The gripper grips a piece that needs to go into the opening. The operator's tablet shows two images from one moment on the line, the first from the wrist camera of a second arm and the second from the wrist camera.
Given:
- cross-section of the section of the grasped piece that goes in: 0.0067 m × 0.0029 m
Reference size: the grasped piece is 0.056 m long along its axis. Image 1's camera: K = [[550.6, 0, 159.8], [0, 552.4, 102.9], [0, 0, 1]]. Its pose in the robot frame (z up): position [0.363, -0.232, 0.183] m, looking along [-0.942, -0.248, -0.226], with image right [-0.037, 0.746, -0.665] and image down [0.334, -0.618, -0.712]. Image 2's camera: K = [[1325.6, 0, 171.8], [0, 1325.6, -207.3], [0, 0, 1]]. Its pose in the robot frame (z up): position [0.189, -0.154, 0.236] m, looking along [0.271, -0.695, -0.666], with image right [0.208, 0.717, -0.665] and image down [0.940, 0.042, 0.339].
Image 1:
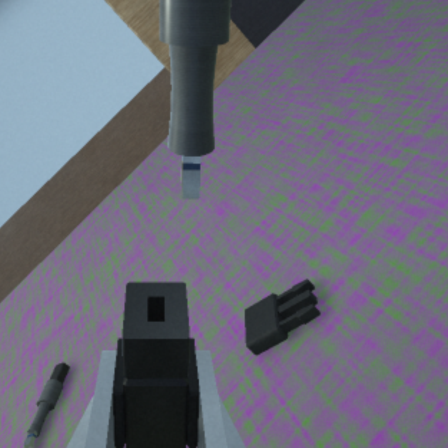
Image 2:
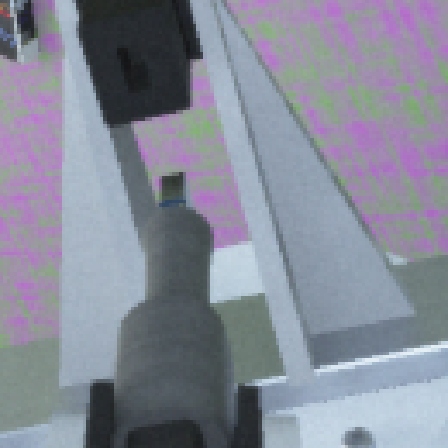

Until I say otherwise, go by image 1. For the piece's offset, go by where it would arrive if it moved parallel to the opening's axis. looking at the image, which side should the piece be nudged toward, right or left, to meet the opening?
left
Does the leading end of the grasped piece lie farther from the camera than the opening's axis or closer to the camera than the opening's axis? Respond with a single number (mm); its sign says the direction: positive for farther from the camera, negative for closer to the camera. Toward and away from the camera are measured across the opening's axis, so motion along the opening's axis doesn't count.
-3
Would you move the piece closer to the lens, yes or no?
No
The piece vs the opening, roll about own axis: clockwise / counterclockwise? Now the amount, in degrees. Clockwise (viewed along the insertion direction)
clockwise, 1.0°
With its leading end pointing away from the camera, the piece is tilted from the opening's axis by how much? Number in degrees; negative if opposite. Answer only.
0.0
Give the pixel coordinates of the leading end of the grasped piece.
(190, 189)
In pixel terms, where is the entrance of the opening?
(156, 308)
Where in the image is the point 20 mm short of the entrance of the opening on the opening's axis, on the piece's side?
(156, 219)
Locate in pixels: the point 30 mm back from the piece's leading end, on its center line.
(194, 16)
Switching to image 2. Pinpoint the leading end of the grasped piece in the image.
(179, 197)
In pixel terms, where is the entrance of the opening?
(134, 68)
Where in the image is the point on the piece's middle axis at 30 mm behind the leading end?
(175, 374)
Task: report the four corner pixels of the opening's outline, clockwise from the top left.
(115, 48), (139, 42), (152, 87), (129, 93)
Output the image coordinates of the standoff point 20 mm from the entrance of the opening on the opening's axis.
(126, 145)
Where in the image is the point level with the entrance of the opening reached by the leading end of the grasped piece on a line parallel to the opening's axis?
(181, 81)
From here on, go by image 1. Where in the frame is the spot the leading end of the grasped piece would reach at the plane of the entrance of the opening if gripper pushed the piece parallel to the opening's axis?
(186, 321)
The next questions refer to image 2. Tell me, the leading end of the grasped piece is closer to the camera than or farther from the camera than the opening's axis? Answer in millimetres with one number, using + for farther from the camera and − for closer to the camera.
+2
